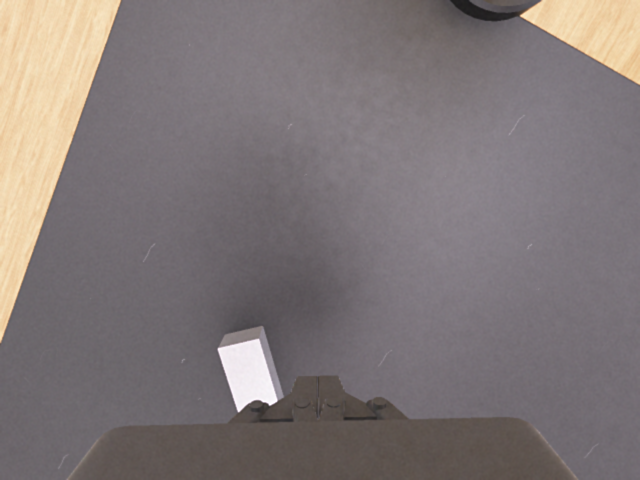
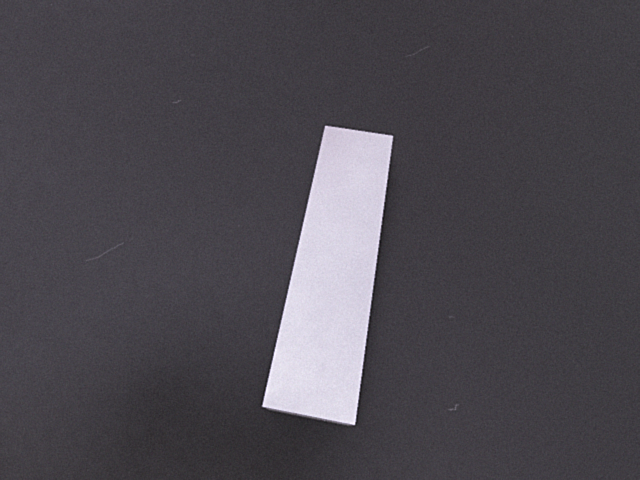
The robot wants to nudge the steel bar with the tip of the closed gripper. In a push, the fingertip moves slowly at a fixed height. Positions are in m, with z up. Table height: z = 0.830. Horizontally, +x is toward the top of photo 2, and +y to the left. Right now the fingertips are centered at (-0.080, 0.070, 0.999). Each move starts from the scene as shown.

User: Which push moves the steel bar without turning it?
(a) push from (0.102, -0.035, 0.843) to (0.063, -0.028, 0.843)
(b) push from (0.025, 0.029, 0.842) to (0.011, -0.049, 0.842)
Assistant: (a)

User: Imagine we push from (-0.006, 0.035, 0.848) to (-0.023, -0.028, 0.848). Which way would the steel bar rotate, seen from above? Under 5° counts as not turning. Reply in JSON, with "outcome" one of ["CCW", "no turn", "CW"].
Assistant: {"outcome": "CCW"}
